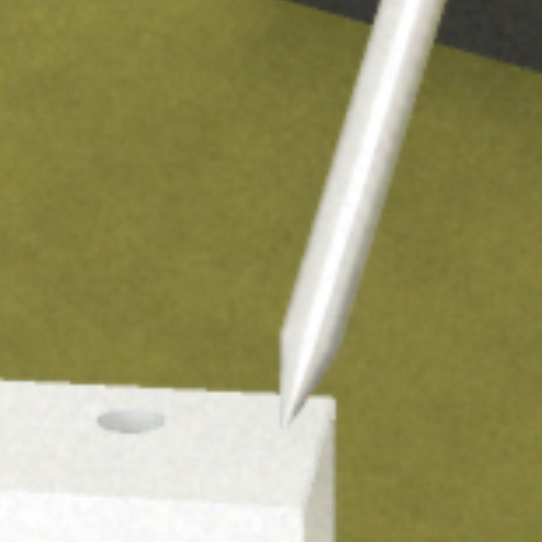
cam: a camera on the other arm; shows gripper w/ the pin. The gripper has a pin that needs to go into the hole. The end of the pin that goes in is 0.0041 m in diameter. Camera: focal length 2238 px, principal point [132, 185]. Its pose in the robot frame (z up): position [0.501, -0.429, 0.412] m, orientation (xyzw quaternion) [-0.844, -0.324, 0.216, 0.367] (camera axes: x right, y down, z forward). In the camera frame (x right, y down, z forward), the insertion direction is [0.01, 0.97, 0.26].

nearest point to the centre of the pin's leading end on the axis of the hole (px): [131, 408]
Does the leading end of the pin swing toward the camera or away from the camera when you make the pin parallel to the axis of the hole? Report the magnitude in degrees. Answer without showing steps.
away, 15 degrees
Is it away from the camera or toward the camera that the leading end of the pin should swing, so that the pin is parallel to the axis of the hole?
away
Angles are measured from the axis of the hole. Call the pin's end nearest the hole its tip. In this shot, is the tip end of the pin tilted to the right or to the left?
It's tilted to the left.
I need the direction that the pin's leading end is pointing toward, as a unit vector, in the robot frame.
[0.16, -0.70, -0.70]
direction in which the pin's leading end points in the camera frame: [-0.29, 0.96, 0.01]
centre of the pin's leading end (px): [282, 429]
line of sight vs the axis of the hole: 69 degrees
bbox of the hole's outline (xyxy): [96, 408, 167, 433]
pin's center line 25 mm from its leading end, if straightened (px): [284, 59]
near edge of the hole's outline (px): [130, 433]
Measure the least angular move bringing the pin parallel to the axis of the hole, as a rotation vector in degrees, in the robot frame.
[22, -1, 6]
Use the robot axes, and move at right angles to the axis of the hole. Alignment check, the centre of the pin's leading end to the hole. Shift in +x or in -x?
-x
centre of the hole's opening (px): [131, 420]
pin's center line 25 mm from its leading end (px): [392, 68]
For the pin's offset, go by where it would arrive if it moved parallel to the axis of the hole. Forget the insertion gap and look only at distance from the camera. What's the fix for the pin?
Move it away from the camera.
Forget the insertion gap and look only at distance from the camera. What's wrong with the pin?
Too close to the camera.
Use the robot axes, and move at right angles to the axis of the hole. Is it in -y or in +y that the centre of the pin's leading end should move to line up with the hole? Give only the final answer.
-y
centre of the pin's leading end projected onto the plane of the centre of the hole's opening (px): [282, 441]
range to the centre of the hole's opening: 15.4 cm
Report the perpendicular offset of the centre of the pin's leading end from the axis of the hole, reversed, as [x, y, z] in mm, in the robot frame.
[-9.9, -4.6, -0.6]
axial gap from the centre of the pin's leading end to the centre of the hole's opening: 1 mm
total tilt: 23 degrees
